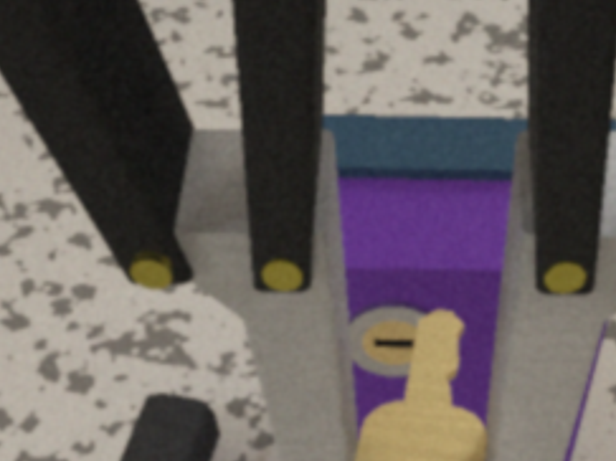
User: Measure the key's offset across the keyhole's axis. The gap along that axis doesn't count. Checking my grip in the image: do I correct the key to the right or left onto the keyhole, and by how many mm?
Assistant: Left, 10.2 mm

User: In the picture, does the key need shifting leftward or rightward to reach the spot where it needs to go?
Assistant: It needs shifting leftward.

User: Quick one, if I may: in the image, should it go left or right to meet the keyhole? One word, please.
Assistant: left

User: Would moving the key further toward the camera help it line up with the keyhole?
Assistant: No

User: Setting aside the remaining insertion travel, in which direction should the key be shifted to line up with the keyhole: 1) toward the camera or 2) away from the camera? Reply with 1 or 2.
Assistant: 2

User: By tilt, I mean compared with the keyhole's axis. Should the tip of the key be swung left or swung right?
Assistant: It should be swung left.

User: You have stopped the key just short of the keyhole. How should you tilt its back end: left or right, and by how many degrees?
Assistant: Right, 6.7°
